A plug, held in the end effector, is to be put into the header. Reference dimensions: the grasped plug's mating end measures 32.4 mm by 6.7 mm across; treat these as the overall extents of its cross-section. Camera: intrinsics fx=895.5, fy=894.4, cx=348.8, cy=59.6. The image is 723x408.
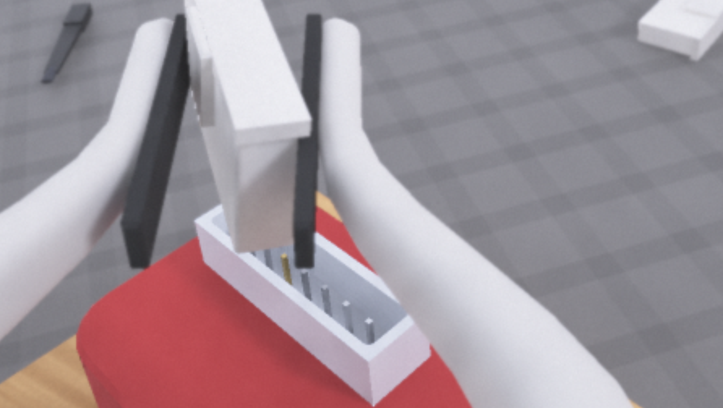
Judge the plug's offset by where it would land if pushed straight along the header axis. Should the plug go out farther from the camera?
Yes
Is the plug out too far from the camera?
No
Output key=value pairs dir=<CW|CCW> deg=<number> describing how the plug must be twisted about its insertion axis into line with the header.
dir=CCW deg=25.8
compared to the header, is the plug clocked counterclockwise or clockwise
clockwise
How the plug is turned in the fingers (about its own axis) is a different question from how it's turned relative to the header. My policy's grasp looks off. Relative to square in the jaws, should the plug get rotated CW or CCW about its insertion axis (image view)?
CW
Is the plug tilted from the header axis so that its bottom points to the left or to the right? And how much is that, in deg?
Left, 8.9 degrees
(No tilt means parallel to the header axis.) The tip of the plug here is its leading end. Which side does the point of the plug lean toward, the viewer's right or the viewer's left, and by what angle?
The viewer's left, 8.9°
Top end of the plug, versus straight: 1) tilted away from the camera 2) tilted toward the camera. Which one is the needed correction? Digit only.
1
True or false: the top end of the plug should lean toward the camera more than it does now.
False
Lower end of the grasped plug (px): [235, 151]
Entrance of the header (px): [302, 263]
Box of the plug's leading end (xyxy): [186, 69, 296, 256]
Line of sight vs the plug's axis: 48.4 degrees
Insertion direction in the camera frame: [0.08, 0.84, 0.54]
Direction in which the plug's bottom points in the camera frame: [-0.08, 0.81, 0.58]
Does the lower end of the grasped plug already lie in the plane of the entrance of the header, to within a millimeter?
No
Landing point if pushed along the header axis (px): [259, 275]
